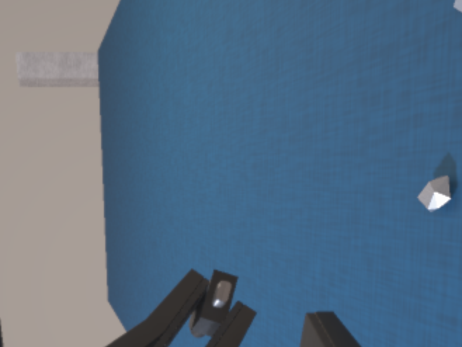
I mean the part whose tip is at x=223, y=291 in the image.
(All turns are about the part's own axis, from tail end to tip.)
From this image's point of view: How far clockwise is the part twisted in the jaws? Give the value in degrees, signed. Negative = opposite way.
-18.7
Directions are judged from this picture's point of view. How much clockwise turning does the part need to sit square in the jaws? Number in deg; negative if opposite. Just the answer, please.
18.7
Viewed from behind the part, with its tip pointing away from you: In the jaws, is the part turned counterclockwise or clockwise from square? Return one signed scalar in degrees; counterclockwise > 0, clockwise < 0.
-18.7
